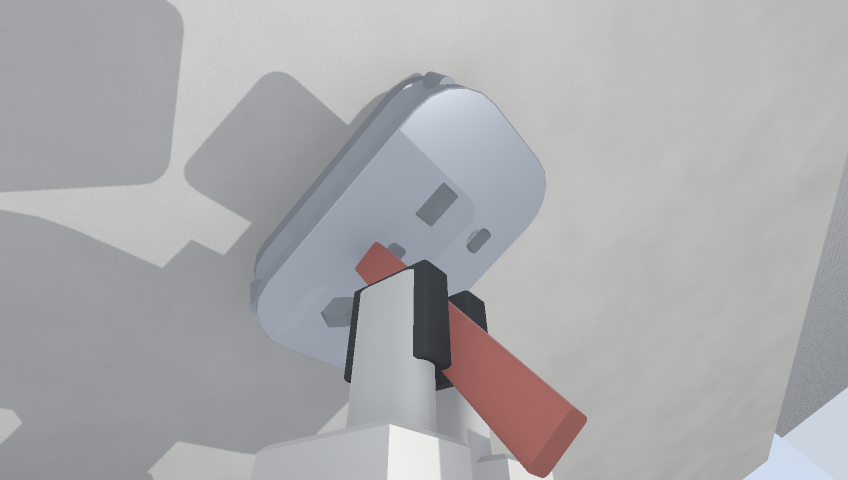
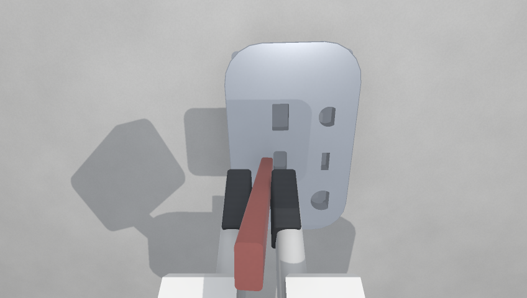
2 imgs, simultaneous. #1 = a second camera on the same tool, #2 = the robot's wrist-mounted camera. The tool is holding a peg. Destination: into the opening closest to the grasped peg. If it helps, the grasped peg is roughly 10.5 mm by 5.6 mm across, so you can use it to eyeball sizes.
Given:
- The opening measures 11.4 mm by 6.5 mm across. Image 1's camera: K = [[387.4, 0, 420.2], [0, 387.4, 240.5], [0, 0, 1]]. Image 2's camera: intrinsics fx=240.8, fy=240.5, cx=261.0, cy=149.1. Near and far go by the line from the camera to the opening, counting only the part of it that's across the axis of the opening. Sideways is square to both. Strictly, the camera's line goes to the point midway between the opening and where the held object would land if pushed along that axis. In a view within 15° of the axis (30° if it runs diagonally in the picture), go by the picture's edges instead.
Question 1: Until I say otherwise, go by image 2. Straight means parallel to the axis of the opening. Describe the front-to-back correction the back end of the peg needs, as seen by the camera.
Leaning away from the camera
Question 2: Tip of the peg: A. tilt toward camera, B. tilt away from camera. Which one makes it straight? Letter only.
A
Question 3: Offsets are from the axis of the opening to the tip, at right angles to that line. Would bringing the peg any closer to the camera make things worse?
No
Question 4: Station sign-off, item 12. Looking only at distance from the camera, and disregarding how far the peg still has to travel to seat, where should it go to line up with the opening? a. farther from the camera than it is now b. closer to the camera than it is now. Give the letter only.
b
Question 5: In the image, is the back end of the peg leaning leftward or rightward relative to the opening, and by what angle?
Leftward, 2°
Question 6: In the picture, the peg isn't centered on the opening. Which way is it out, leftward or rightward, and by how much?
Leftward, 6.6 mm
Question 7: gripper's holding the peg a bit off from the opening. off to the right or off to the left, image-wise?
to the left
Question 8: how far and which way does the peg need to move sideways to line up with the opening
6.6 mm right
